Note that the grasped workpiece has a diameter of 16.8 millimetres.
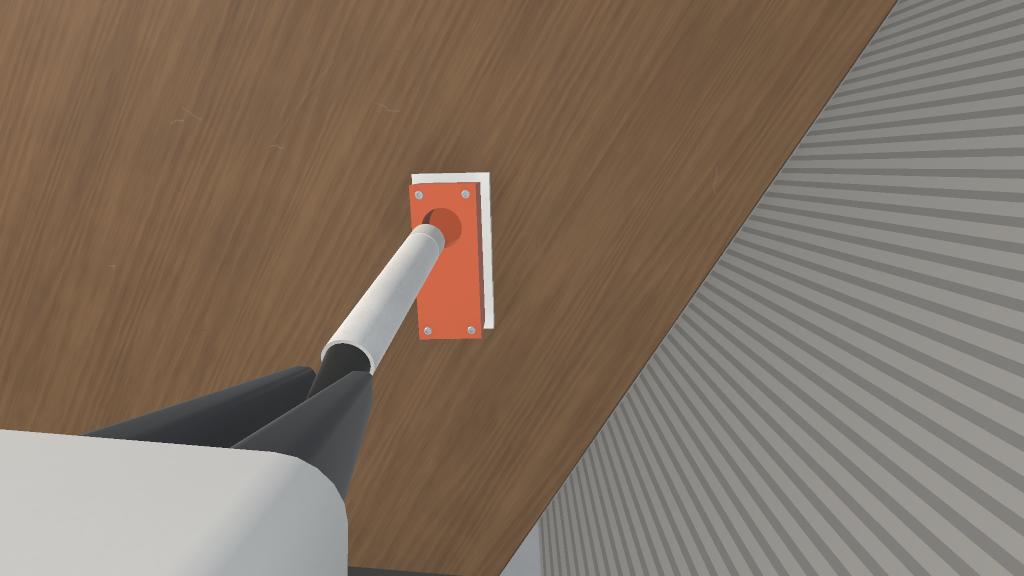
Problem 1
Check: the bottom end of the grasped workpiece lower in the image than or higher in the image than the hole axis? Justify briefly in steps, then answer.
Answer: Leading end at (428, 239), hole at (441, 228)
Gap along the axis ≈ 37.5 mm
Pushed straight in, it lands at (440, 229)
Its miss has a component of 1.6 px down in the image
Scale that way ≈ 1.79 px/mm
Offset = 1.6 / 1.79 = 0.9 mm
So: Lower
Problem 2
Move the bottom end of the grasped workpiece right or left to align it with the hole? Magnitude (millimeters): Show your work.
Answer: Leading end at (428, 239), hole at (441, 228)
Gap along the axis ≈ 37.5 mm
Pushed straight in, it lands at (440, 229)
Its miss has a component of 1.5 px left
Scale that way ≈ 1.78 px/mm
Offset = 1.5 / 1.78 = 0.8 mm
So: 0.8 mm right
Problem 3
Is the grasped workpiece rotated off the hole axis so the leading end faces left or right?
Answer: Right
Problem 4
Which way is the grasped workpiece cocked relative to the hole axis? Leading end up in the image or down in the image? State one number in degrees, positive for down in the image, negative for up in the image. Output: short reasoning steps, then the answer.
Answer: Leading end at (428, 239)
50 mm back along its center line: (397, 287)
If it were straight, that would be at (405, 258)
The difference has a component of 30.0 px down in the image
At about 2.5 px/mm, that's 30.0 / 2.5 = 12.0 mm
Its back end leans asin(12.0 / 50) = 14° that way, so its leading end points up in the image
So: -14
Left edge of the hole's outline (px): (421, 228)
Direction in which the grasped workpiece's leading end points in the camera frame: [0.10, -0.47, 0.88]
